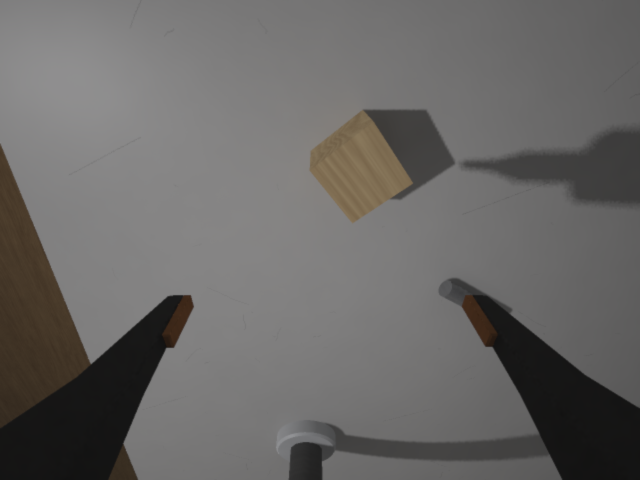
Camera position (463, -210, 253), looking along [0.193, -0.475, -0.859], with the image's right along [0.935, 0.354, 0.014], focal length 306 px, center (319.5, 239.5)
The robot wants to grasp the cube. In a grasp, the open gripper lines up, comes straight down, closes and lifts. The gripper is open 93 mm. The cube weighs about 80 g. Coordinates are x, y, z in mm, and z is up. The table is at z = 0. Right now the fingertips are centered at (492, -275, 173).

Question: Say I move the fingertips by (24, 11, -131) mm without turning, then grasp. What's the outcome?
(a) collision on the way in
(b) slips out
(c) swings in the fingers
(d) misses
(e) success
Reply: e

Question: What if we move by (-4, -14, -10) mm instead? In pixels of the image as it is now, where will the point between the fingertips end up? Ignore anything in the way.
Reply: (306, 304)

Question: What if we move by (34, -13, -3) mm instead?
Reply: (396, 340)
